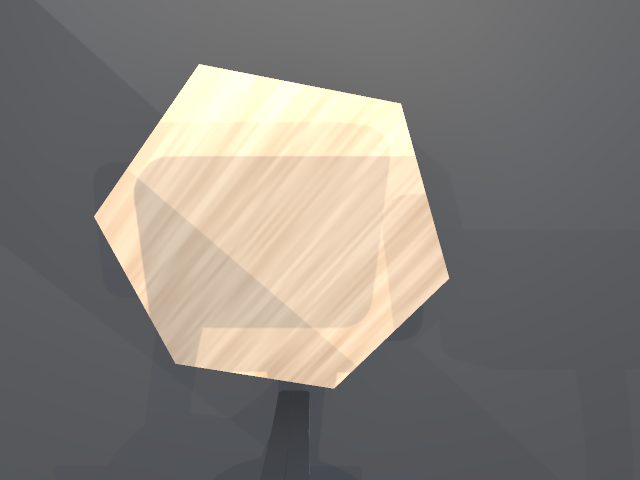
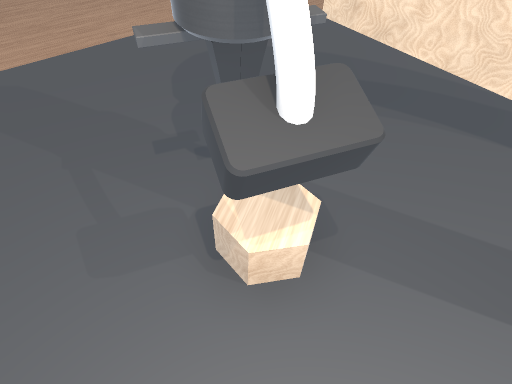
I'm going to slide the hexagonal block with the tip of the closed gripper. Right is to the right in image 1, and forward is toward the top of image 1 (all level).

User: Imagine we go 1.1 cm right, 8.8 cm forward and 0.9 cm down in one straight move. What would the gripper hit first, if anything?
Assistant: The hexagonal block
